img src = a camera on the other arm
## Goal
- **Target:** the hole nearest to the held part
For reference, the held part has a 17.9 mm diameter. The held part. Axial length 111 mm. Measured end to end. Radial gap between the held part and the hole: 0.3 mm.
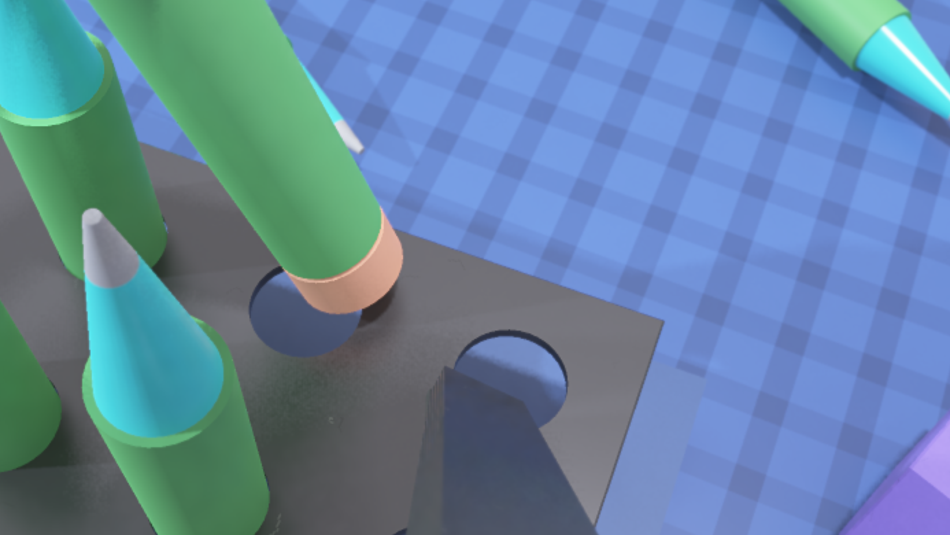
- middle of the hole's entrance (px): (305, 307)
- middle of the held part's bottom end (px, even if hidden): (352, 269)
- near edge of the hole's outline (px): (309, 356)
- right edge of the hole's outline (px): (361, 301)
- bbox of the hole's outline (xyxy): [249, 259, 361, 357]
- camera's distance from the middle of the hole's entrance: 18.9 cm
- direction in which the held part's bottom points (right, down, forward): [0.30, 0.49, 0.82]
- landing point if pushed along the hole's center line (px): (353, 284)
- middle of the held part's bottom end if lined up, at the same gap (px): (303, 292)

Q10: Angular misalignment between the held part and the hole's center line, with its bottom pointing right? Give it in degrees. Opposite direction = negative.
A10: 18

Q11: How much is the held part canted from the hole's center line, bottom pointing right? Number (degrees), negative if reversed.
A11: 18

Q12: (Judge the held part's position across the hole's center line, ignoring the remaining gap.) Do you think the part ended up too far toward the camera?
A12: No

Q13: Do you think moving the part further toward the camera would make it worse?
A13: No

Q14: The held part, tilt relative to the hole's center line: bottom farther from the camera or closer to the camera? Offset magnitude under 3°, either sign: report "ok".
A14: closer

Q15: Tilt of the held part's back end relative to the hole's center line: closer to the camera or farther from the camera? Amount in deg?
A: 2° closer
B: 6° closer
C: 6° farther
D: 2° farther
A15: C
